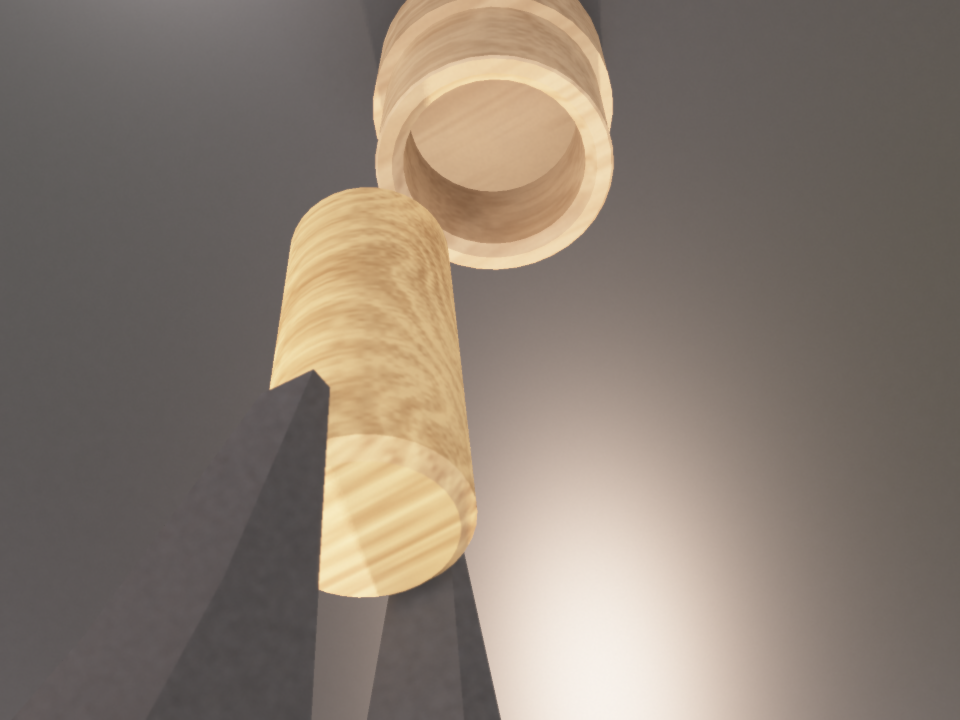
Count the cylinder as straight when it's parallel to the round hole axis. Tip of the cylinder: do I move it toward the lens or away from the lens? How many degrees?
Toward the lens, 3°
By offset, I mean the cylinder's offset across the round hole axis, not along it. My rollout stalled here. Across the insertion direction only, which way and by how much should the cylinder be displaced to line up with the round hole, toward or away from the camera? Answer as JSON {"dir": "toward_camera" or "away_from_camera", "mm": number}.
{"dir": "toward_camera", "mm": 13}
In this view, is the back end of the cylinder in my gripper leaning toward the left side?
No
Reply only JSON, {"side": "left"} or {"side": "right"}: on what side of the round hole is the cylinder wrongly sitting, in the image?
{"side": "left"}
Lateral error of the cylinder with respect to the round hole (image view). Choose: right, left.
Left
